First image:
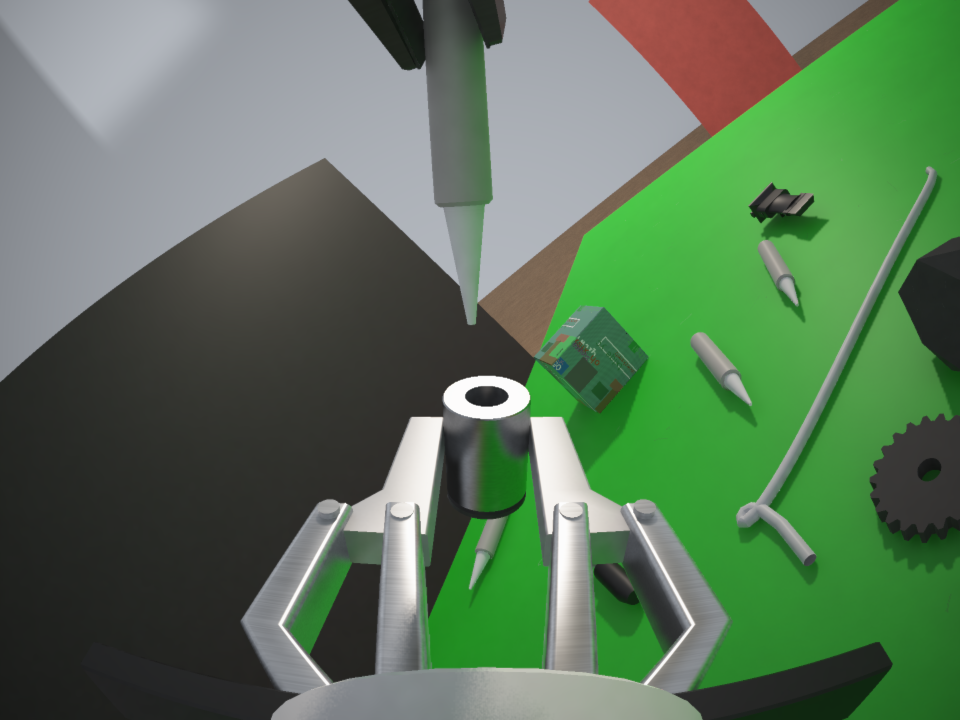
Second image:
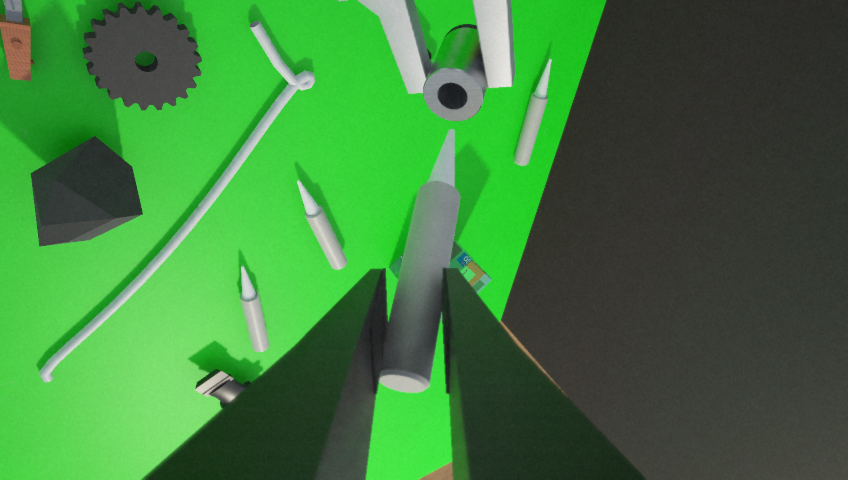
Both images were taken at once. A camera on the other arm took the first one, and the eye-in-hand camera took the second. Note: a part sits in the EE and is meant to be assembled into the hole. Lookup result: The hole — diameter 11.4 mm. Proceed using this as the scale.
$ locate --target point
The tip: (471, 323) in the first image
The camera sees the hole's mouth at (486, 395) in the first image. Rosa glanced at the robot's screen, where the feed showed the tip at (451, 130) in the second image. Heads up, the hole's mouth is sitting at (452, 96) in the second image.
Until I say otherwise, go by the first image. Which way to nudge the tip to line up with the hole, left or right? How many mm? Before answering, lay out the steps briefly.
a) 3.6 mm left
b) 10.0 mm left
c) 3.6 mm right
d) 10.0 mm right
Tip at (471, 323), hole at (486, 395)
Gap along the axis ≈ 19.2 mm
Pushed straight in, it lands at (472, 393)
Its miss has a component of 14.0 px left
Scale that way ≈ 3.89 px/mm
Offset = 14.0 / 3.89 = 3.6 mm
So: c
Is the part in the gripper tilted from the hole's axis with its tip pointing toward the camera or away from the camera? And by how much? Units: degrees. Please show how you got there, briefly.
If it were straight, the part would be seen about 69° from end-on
It's seen about 75° from end-on
Its tail end leans 75 - 69 = 6° away from the camera, so its tip points toward the camera
So: Toward, 6°
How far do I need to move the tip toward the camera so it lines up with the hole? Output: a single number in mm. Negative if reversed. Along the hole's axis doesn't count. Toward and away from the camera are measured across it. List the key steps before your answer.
The first image: tip at (471, 323), hole at (486, 395)
The second image: tip at (451, 130), hole at (452, 96)
Let g be the gap along the axis, d the offset away from the first image's camera, and s the offset to the right in the first image
s ≈ -3.6 mm
In the first image it looks 17.4 mm out along the axis: 0.87 g + 0.49 d + 0.01 s = 17.4
In the second image it looks 3.9 mm across the axis (right is positive): 0.49 d - 0.87 s = 3.9
Solving: g = 19.2 mm, d = 1.6 mm
So: 1.6
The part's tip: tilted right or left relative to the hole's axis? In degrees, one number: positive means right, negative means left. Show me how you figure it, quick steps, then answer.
Tip at (471, 323)
50 mm back along its center line: (458, 114)
If it were straight, that would be at (470, 111)
The difference has a component of 12.4 px left
At about 4.49 px/mm, that's 12.4 / 4.49 = 2.8 mm
Its tail end leans asin(2.8 / 50) = 3° that way, so its tip points right
So: 3
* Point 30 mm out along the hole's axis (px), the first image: (486, 282)
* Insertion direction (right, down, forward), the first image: [0.00, 0.91, 0.42]
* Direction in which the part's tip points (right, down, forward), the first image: [0.06, 0.94, 0.33]
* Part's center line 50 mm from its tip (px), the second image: (428, 249)
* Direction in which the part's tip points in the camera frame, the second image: [0.16, -0.81, 0.56]
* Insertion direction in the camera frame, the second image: [0.24, -0.75, 0.62]
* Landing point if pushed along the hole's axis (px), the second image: (462, 99)
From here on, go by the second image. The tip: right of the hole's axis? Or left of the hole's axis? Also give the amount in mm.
Right, 3.9 mm
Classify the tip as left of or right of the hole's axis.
Right
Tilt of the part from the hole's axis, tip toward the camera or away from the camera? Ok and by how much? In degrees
Toward, 4°
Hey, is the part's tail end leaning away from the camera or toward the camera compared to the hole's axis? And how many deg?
Away, 4°
